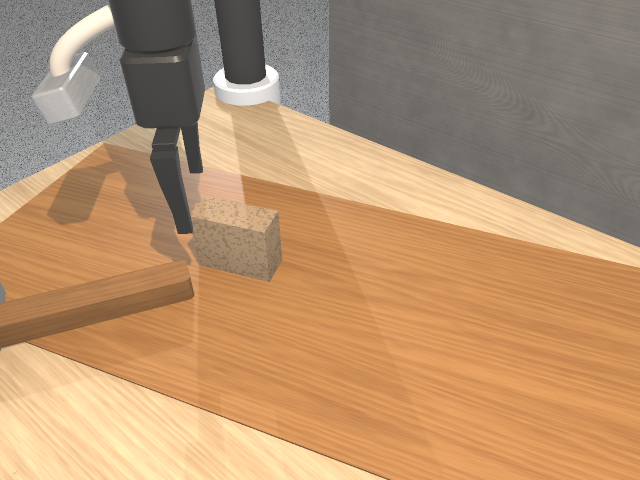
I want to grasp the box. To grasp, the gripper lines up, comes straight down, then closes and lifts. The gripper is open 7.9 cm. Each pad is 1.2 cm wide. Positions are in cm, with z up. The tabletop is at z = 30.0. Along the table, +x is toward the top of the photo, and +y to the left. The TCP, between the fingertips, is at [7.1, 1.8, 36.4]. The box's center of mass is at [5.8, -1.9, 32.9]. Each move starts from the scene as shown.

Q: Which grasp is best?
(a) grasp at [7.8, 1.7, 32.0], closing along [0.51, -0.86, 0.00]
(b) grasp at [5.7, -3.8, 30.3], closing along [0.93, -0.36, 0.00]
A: (b)

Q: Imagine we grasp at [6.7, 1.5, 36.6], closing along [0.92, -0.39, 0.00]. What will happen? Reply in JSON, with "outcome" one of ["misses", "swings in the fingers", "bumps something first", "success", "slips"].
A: {"outcome": "misses"}

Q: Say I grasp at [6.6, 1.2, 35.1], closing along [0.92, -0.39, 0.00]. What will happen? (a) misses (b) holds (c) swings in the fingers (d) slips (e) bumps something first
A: b

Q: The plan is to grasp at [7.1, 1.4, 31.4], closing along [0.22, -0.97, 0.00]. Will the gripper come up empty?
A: Yes.

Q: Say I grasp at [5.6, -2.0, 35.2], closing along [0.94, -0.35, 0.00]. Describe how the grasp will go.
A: It's held firmly, and lifts cleanly.

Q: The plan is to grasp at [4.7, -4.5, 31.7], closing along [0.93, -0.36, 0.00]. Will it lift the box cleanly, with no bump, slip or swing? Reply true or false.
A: true

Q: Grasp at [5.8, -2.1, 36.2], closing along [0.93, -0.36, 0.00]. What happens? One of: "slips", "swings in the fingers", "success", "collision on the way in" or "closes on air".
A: closes on air

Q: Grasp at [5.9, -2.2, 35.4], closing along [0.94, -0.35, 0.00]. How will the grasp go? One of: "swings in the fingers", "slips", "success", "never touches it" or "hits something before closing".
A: success

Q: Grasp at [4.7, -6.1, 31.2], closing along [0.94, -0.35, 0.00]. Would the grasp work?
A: No.

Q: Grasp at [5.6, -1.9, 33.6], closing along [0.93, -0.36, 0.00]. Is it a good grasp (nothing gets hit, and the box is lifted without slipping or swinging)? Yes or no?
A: Yes

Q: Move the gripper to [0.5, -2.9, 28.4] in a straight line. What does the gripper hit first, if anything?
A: The box
